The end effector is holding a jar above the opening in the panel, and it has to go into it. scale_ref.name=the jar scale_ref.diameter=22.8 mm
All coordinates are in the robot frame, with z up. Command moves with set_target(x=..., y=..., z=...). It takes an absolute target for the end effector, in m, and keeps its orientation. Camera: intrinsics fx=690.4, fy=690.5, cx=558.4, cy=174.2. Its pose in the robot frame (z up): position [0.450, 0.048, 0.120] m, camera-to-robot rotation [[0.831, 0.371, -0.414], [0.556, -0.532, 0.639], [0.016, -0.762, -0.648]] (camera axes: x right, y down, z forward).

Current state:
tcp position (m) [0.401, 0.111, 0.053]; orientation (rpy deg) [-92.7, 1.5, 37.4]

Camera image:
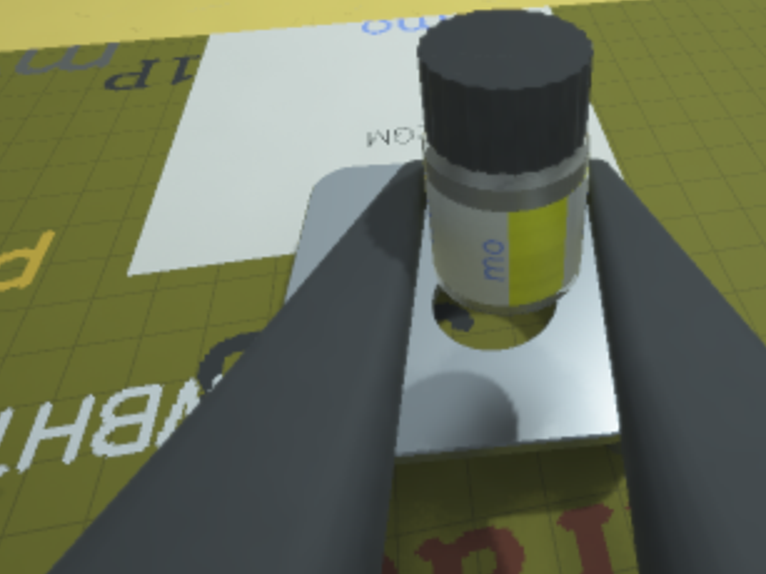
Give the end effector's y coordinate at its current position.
0.111 m
